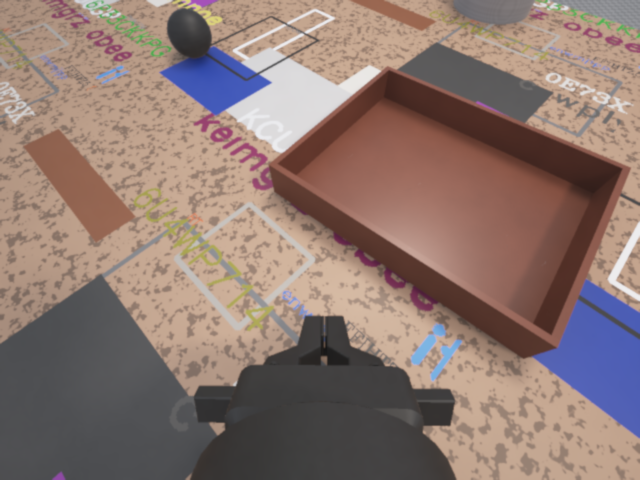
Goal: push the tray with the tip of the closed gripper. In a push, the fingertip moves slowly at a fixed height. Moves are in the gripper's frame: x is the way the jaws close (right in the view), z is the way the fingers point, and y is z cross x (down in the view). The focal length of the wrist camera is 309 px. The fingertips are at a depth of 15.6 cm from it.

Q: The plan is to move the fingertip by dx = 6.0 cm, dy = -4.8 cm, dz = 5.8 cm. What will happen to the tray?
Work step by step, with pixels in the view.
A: The push goes from (324, 325) to (420, 206).
In the view, it goes mostly up.
The center of mass is at (437, 186). Projected to the push's height, it's at (441, 178).
The push's line passes through the center of mass.
Pushing up, through the center of mass, slides it with almost no turn.
Answer: It slides along with almost no turn.

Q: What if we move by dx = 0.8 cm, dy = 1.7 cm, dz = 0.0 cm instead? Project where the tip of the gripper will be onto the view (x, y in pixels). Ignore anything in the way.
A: (339, 353)

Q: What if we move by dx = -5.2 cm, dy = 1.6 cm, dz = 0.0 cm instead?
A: (224, 351)

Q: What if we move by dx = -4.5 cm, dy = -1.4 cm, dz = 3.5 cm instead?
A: (249, 270)
